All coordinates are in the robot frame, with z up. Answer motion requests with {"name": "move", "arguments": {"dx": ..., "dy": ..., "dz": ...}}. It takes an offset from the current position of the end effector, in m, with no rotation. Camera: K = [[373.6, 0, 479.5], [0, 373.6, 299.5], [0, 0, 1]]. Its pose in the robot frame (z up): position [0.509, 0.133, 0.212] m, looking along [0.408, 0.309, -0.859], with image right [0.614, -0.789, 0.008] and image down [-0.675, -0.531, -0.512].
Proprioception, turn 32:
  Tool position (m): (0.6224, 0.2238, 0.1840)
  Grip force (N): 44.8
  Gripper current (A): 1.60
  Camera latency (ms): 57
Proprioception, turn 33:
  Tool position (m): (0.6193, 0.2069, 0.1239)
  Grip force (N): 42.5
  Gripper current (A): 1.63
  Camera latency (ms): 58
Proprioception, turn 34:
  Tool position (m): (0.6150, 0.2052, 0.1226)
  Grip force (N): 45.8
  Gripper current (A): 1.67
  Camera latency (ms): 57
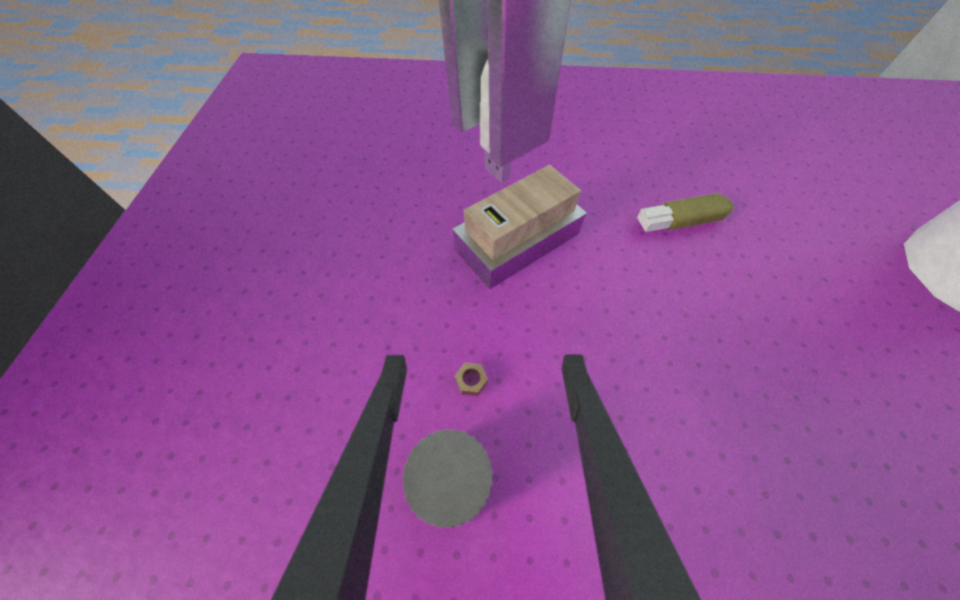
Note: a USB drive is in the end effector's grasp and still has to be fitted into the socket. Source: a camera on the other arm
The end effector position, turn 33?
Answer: (0.6193, 0.2069, 0.1239)
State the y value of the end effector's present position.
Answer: 0.2052 m
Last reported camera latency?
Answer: 57 ms
